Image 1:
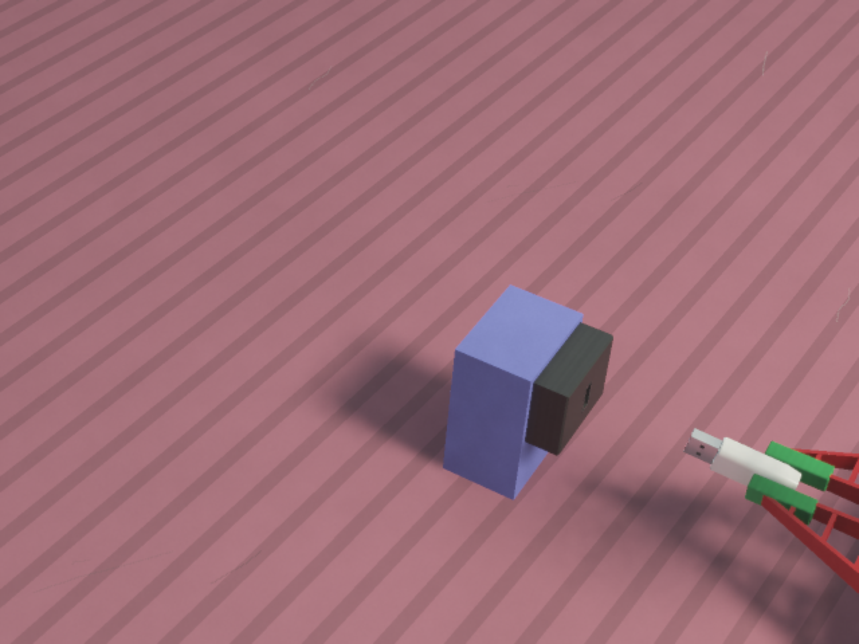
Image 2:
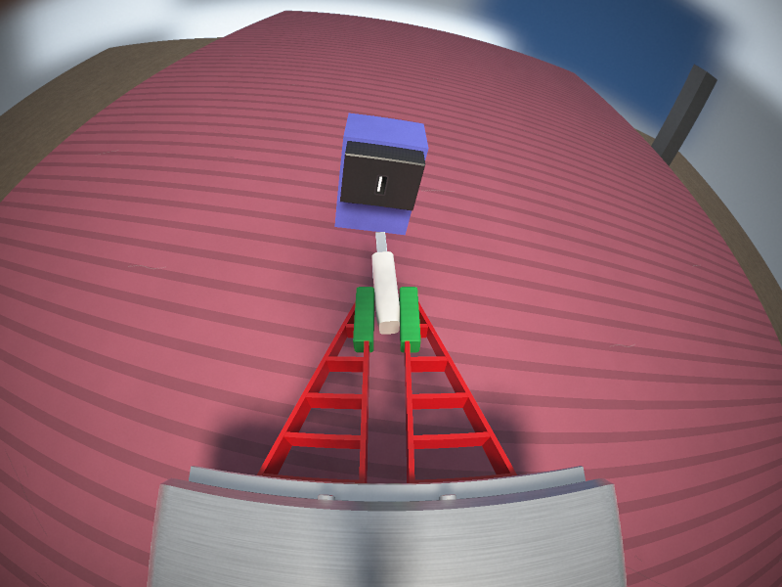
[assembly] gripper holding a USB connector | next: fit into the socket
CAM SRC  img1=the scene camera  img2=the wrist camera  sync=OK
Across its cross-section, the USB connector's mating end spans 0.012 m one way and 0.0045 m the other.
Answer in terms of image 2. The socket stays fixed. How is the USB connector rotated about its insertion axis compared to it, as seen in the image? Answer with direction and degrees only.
counterclockwise 9.3 degrees

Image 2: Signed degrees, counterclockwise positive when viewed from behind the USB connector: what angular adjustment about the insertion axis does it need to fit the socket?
-9.3

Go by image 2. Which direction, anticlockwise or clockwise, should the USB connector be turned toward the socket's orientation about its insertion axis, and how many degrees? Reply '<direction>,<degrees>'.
clockwise,9.3

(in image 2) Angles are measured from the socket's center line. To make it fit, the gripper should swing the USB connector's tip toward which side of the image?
Right

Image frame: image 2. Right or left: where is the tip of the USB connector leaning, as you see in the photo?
left

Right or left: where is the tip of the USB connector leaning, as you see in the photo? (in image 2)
left

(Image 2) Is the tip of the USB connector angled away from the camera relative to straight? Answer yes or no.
no

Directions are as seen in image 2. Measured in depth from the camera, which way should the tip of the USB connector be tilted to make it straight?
Away from the camera
